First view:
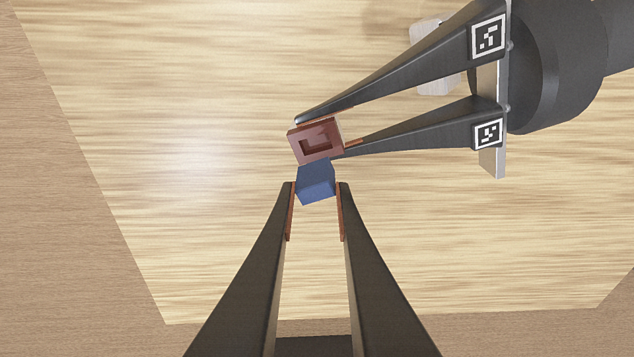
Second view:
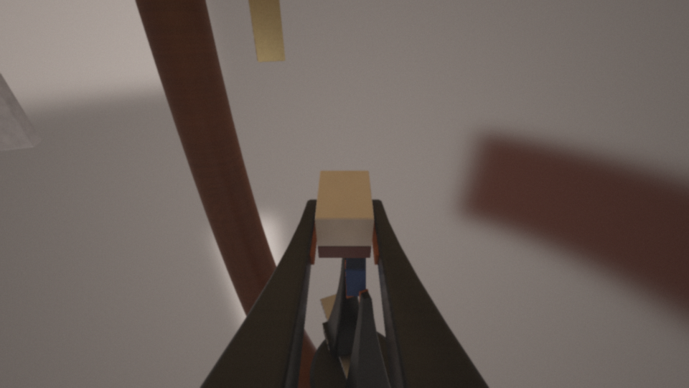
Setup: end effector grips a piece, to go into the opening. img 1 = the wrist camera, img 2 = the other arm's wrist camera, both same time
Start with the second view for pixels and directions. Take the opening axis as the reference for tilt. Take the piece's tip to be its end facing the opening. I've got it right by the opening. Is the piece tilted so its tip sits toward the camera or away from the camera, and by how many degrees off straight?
Tip away from the camera, 3°
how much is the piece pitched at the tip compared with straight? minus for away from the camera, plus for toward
-3°
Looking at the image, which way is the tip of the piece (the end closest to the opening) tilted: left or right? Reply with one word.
left
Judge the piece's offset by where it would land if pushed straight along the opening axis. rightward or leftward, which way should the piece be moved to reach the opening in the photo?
leftward
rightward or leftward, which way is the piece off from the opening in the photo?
rightward
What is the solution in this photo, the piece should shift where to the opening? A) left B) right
A
